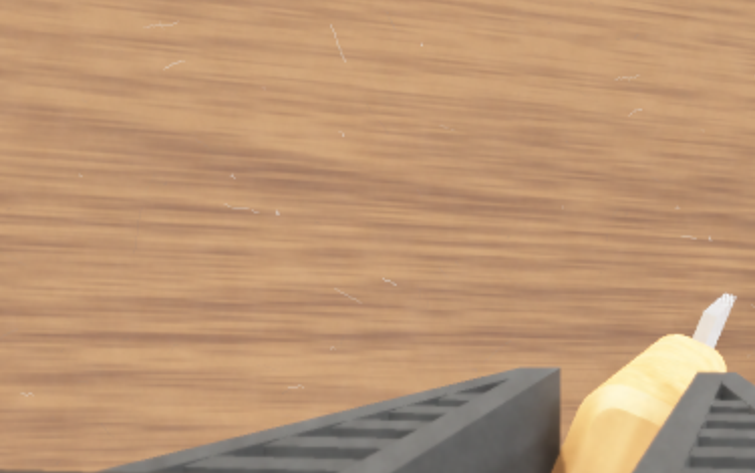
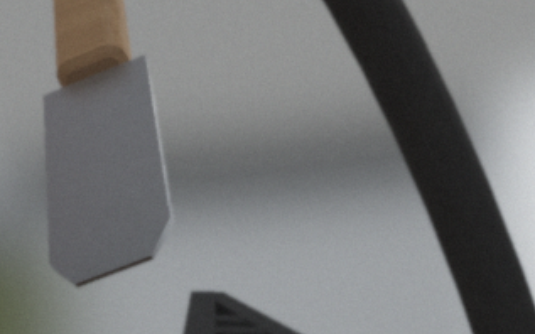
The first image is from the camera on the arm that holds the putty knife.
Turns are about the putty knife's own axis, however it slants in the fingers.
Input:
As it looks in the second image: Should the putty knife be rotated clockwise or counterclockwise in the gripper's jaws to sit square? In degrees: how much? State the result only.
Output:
22° clockwise

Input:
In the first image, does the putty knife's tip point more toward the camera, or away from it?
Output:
Away

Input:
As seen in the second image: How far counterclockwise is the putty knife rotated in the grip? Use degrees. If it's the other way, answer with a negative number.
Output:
22

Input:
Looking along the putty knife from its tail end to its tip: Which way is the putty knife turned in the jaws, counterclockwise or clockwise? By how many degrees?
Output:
22° clockwise

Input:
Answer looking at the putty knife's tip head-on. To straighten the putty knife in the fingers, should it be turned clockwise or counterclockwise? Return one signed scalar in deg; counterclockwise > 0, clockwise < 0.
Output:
-22
